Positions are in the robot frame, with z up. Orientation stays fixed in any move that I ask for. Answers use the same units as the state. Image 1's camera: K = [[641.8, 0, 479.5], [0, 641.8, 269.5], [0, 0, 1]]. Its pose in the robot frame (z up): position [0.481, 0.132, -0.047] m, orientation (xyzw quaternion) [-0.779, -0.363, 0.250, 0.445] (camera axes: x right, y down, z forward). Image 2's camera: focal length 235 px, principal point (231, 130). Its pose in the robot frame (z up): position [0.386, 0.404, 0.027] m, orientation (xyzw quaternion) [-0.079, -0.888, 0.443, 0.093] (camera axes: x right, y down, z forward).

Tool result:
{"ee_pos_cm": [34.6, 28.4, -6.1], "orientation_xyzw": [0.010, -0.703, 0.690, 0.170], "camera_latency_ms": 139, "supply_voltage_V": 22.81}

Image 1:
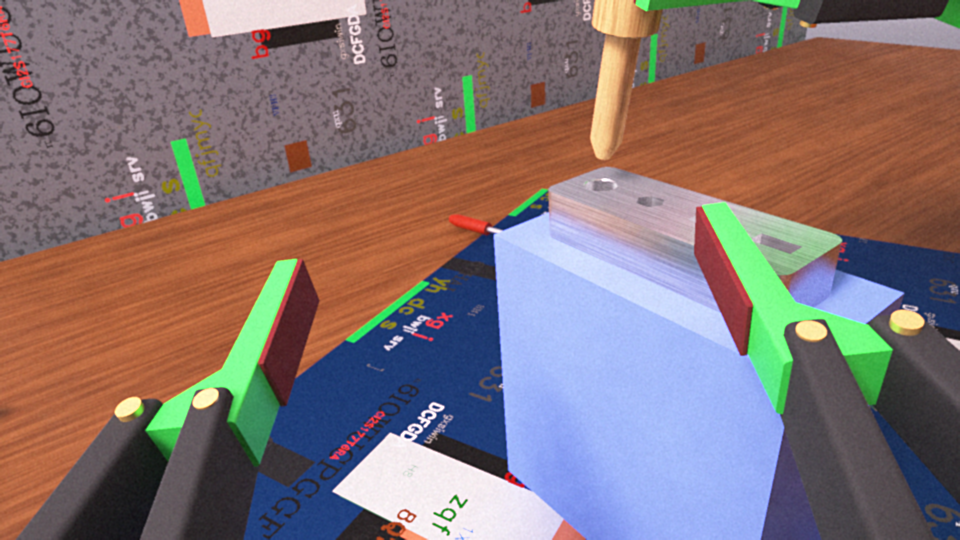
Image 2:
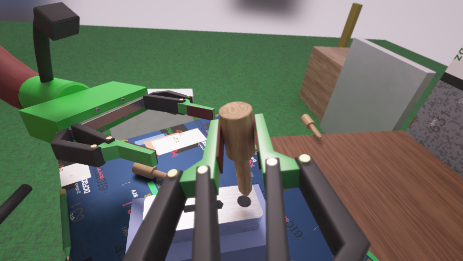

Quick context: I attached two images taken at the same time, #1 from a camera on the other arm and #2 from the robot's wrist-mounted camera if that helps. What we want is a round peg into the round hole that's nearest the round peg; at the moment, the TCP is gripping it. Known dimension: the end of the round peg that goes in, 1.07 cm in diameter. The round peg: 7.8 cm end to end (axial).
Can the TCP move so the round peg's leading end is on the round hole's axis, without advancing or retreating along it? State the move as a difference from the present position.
[0.0, -0.1, 0.0]
